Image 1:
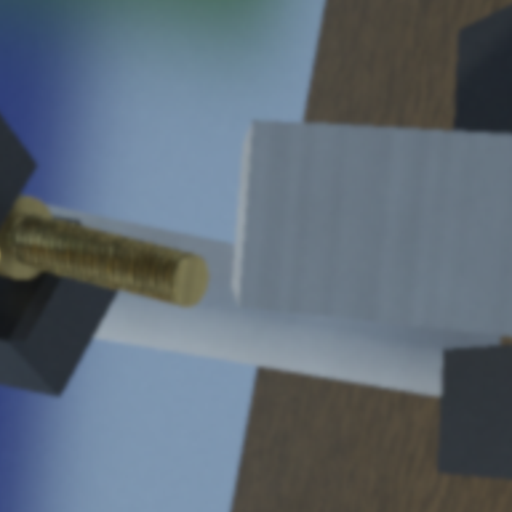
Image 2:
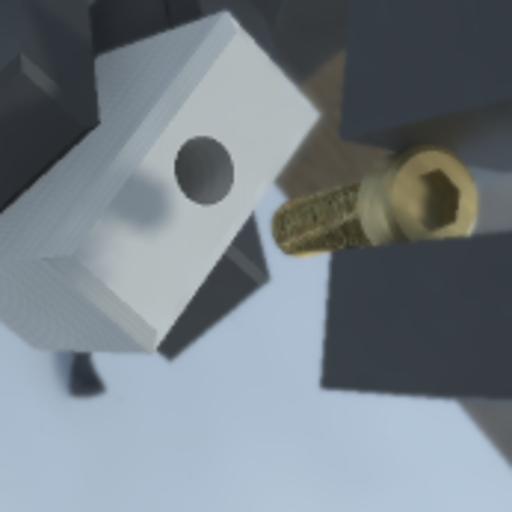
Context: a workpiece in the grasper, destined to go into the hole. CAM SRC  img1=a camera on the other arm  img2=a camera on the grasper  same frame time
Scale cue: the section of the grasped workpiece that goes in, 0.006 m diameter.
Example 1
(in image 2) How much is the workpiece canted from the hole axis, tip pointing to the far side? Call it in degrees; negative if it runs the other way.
8

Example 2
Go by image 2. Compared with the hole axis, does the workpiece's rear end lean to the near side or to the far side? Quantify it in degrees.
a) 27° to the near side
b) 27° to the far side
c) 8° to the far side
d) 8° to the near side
d

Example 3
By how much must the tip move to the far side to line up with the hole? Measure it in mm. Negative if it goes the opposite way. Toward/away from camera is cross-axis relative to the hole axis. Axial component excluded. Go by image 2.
-1

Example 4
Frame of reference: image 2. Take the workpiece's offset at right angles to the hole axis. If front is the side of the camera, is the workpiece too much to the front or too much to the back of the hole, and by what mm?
Too much to the back, 1 mm.

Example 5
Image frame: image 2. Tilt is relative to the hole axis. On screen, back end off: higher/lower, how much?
Higher, 3°

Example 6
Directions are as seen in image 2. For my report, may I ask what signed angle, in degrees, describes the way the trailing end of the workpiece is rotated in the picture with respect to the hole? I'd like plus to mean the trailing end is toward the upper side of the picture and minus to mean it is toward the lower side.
+3°
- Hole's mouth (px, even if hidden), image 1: (310, 233)
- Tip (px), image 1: (193, 281)
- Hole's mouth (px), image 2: (204, 170)
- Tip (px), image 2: (296, 228)
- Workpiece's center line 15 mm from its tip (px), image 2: (363, 214)
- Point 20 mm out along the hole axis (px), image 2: (305, 153)
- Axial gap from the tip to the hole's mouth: 15 mm
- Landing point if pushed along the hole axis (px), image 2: (220, 235)
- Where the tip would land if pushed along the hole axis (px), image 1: (323, 294)
